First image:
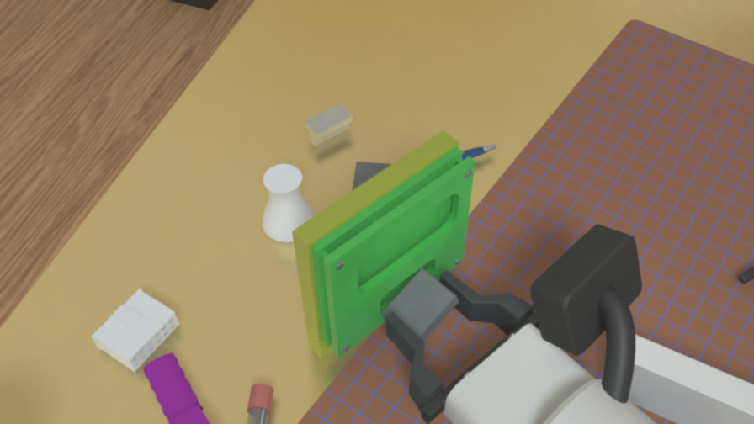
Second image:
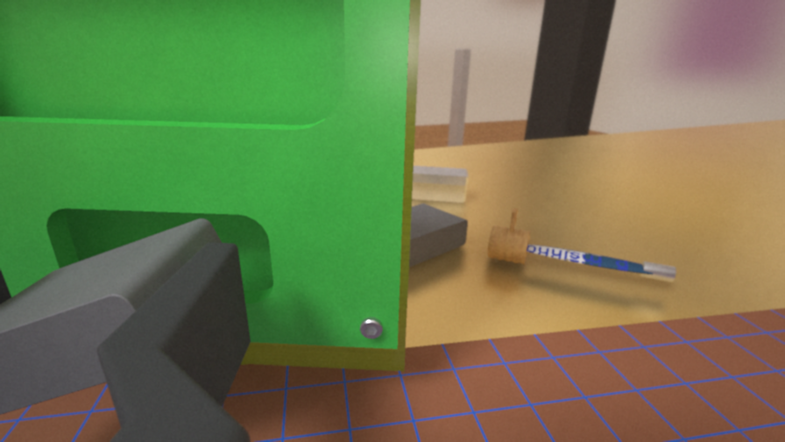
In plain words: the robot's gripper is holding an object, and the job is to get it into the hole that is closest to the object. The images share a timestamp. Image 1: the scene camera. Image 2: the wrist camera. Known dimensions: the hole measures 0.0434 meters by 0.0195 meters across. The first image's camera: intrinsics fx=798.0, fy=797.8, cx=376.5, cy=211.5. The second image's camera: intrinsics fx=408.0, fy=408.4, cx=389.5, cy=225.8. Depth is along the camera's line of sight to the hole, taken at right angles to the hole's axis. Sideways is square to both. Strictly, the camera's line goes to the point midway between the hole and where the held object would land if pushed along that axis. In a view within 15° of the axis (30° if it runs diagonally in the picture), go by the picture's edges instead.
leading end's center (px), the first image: (403, 293)
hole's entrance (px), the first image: (408, 286)
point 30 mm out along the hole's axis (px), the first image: (444, 319)
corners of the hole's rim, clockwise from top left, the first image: (380, 298), (435, 256), (434, 275), (380, 316)
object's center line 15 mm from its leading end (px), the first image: (422, 309)
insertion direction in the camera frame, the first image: [-0.66, -0.58, 0.47]
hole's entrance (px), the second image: (161, 257)
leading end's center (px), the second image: (142, 271)
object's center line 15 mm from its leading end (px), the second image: (90, 316)
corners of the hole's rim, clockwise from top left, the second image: (39, 207), (266, 215), (275, 304), (68, 295)
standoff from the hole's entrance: 0.9 mm
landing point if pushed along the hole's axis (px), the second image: (144, 269)
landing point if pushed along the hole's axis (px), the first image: (402, 292)
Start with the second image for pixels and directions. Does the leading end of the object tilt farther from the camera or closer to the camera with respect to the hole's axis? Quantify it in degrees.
2° farther
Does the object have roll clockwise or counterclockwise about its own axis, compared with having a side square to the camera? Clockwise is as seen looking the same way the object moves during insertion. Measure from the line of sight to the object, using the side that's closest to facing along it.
clockwise
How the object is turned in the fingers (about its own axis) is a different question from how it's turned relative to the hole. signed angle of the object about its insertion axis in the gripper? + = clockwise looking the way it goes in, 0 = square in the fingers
-21°
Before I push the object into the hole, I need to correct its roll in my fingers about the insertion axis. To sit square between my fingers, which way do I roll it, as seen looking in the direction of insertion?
Clockwise
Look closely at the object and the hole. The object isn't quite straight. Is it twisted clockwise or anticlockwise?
anticlockwise
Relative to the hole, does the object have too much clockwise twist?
No.
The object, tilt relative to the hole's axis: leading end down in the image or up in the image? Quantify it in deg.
1° up
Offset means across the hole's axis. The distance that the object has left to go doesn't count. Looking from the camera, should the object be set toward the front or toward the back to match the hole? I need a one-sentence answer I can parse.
It should be set toward the front.
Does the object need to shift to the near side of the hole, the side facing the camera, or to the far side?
near
